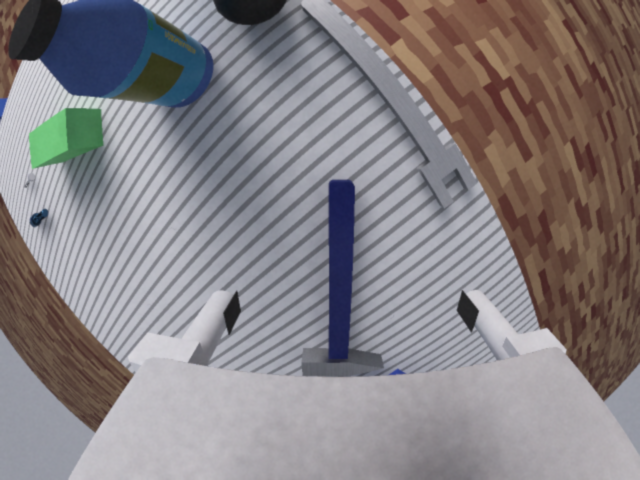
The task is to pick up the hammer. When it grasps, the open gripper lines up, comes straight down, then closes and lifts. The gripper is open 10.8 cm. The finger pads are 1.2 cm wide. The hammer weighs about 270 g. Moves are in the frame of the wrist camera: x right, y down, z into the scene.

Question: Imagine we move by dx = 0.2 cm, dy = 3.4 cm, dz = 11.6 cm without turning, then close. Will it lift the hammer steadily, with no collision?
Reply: Yes.
